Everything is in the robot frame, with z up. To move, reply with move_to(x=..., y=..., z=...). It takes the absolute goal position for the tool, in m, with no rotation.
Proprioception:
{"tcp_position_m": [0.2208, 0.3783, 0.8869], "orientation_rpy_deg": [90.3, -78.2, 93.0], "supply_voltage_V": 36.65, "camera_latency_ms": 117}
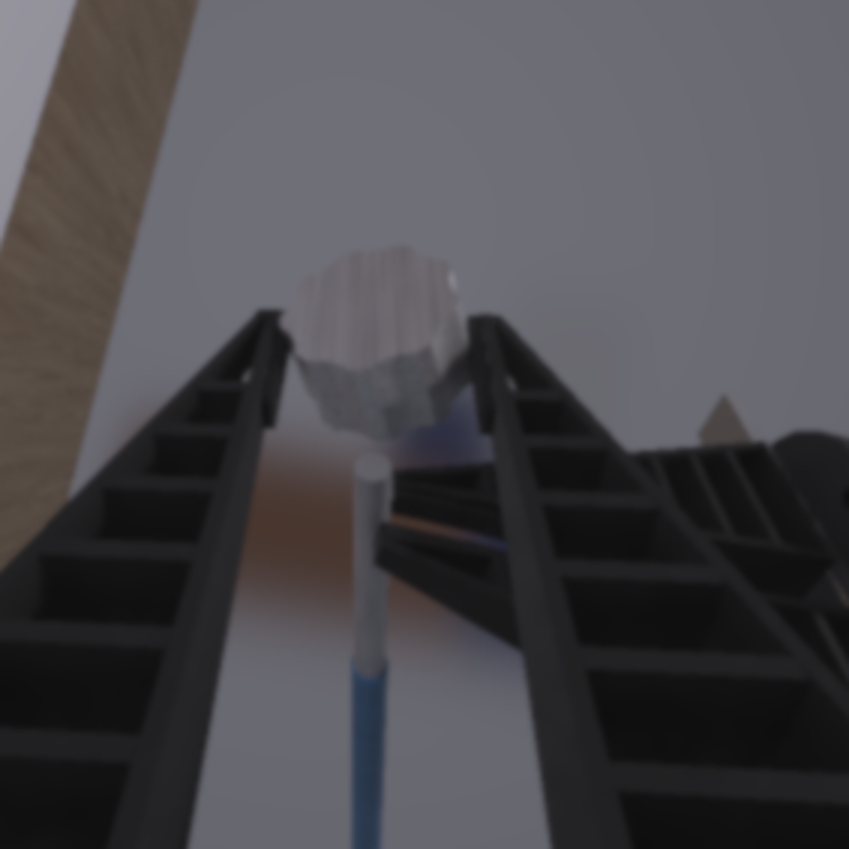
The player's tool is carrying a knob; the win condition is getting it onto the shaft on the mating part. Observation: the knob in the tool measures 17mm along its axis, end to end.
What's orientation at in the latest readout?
[90.3, -78.2, 93.0]
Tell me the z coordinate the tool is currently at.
0.8869 m
